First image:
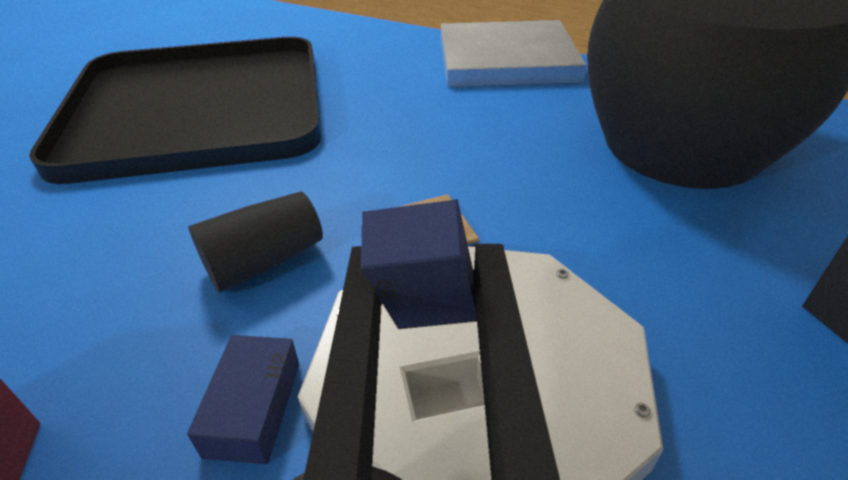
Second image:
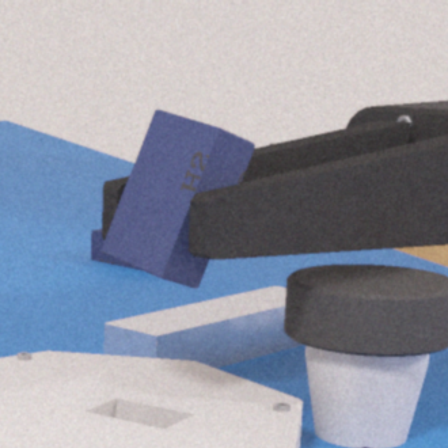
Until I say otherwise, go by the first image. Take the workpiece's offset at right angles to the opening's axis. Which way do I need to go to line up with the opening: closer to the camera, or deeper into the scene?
Closer to the camera.
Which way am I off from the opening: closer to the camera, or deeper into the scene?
Deeper into the scene.
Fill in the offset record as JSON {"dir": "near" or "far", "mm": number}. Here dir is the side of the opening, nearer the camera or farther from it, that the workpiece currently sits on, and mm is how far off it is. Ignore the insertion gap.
{"dir": "far", "mm": 1.4}
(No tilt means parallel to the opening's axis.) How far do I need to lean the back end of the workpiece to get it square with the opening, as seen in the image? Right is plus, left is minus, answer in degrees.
8.4°
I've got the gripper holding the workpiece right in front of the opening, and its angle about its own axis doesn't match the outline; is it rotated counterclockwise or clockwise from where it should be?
It's rotated 12.4° clockwise from where it should be.
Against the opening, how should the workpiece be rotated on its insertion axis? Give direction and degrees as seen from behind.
Anticlockwise 12.4°
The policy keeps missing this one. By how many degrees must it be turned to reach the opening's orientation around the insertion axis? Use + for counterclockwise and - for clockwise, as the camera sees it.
12.4°
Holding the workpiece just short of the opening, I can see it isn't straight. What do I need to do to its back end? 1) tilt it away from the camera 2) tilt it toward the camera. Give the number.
1
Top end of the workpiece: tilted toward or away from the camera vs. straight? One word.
toward
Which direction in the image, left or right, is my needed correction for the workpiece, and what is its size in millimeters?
Right, 3.5 mm
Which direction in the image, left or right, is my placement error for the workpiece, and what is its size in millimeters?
Left, 3.5 mm
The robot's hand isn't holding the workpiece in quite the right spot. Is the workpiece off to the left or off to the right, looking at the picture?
It's off to the left.
